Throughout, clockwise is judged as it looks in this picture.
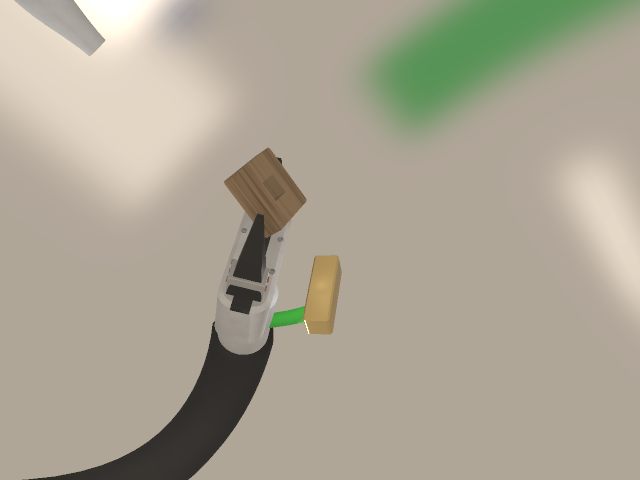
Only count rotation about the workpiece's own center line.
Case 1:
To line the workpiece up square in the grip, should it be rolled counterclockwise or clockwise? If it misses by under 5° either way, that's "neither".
counterclockwise
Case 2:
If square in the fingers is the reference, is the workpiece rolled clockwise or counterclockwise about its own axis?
clockwise
